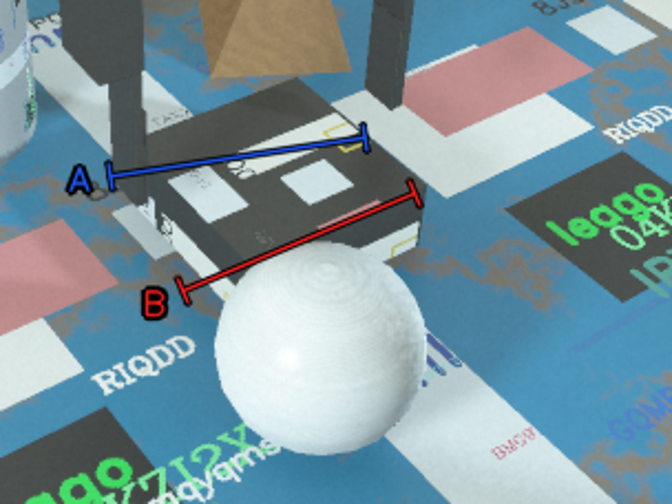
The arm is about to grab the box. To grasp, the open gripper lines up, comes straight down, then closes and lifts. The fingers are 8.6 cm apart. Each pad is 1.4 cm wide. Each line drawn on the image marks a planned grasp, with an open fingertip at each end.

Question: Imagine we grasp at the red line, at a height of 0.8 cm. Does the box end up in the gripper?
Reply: Yes
